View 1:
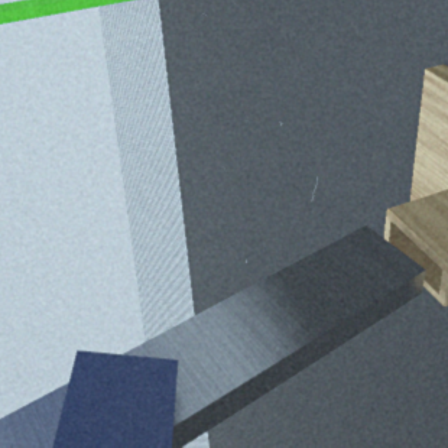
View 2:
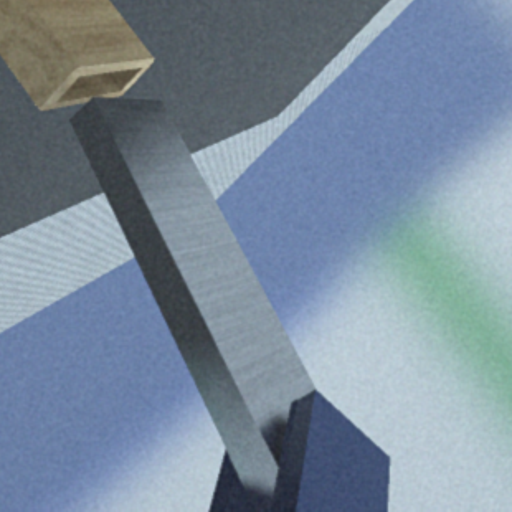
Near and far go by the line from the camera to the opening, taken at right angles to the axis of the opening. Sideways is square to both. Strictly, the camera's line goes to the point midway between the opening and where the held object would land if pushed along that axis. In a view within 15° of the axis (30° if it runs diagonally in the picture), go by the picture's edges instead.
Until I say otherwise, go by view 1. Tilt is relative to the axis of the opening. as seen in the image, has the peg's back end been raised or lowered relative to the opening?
it's been lowered.
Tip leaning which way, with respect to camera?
Away from the camera.
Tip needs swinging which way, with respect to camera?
Toward the camera.
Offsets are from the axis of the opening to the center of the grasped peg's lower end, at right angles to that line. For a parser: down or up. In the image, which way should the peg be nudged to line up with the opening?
down
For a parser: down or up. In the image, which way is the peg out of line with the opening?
up
